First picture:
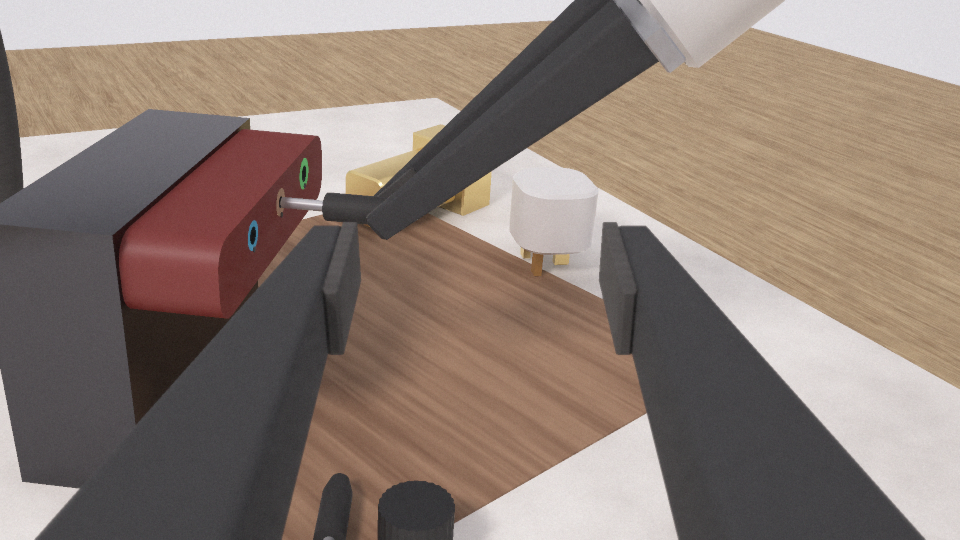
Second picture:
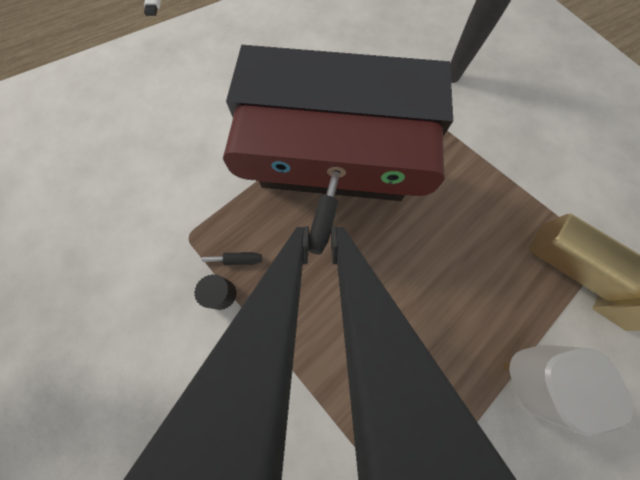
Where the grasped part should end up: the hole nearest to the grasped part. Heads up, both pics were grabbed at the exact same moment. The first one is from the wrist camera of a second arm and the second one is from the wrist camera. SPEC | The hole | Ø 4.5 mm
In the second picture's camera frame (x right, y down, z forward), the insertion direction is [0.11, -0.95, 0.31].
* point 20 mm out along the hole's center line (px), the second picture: [333, 205]
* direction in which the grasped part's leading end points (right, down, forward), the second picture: [0.24, -0.90, 0.36]
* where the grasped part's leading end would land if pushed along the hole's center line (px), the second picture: [336, 172]
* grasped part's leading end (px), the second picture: [336, 172]

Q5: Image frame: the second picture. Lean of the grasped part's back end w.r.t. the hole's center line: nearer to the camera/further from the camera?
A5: nearer

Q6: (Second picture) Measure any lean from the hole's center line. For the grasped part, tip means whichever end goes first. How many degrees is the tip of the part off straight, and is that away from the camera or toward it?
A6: 4°, away from the camera

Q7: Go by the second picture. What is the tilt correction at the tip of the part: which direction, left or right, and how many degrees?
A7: Left, 8°

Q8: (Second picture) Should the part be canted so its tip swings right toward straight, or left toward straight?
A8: Left
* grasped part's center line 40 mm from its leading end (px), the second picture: [318, 238]
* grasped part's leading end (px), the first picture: [281, 202]
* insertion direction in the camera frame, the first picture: [-0.99, -0.10, 0.07]
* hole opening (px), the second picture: [336, 172]
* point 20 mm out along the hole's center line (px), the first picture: [334, 207]
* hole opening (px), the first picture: [280, 202]
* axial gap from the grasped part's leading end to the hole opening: 0.4 mm
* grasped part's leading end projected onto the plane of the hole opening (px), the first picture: [280, 202]
